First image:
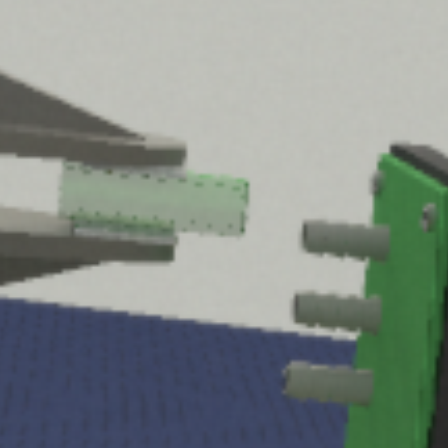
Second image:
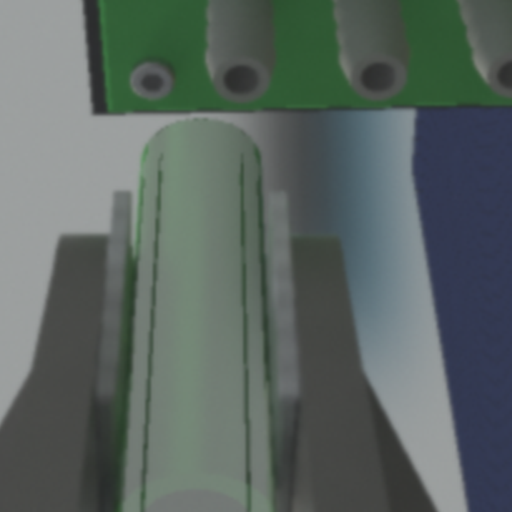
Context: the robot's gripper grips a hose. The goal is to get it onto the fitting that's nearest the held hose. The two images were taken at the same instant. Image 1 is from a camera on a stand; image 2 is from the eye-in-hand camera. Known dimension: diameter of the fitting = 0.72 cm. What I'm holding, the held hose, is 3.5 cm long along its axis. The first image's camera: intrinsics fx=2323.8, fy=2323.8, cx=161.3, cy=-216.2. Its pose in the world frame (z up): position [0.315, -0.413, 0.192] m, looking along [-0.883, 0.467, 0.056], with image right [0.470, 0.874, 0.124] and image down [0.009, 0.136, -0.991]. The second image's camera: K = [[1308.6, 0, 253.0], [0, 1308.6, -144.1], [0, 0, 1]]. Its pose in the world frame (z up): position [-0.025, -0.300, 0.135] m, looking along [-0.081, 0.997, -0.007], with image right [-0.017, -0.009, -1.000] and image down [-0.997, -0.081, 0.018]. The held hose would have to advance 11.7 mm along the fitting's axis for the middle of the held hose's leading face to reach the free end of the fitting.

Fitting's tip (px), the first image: (303, 235)
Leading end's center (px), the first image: (244, 208)
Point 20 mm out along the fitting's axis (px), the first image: (198, 223)
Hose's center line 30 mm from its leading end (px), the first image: (86, 190)
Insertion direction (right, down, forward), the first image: [0.99, 0.13, 0.09]
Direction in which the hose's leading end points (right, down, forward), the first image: [0.99, 0.12, 0.05]
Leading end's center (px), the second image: (201, 162)
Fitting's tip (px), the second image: (241, 80)
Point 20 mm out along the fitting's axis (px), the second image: (242, 223)
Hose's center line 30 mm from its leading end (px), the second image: (196, 460)
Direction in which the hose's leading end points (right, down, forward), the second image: [-0.02, -0.50, 0.87]
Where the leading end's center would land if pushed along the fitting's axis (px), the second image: (203, 83)
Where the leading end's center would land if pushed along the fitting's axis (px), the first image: (305, 215)
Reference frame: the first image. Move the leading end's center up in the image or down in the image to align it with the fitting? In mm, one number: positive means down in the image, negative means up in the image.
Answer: 3.7
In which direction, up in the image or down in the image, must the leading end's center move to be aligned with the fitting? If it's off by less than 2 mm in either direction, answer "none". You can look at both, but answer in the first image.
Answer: Down
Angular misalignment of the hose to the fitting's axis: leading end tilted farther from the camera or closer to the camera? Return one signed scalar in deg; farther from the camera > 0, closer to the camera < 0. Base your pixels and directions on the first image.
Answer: -2.7
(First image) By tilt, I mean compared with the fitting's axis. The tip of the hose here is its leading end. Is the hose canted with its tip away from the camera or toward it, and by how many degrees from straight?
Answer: Tip toward the camera, 2.7°
